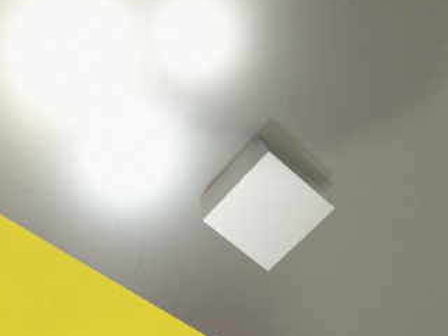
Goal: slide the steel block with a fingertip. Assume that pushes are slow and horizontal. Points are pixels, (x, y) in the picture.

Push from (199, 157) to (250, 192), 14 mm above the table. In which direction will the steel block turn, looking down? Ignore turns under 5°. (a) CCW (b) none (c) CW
b
